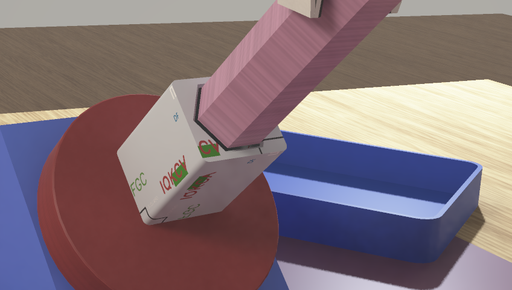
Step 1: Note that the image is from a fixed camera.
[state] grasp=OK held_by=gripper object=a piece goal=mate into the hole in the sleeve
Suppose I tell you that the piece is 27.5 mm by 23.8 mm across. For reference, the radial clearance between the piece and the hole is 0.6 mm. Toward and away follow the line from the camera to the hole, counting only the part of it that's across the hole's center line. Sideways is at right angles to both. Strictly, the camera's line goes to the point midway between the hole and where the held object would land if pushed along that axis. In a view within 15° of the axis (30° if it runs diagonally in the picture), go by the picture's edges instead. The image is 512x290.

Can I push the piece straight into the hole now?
Yes. It's lined up and straight, so push it straight in.

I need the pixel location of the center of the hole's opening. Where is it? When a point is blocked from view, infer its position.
[230, 115]

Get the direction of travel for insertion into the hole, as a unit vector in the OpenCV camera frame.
[-0.48, 0.49, 0.73]

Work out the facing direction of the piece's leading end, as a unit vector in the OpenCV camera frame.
[-0.48, 0.49, 0.73]

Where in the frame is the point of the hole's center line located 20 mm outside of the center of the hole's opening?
[258, 84]

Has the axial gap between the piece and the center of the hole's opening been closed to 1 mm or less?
Yes

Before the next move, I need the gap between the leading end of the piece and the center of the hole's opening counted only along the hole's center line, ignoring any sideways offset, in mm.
0.1 mm

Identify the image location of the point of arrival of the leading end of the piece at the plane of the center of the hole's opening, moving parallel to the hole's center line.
[230, 115]

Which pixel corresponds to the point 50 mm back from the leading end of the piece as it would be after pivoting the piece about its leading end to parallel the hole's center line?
[306, 33]

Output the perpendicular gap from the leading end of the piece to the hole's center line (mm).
0.0 mm
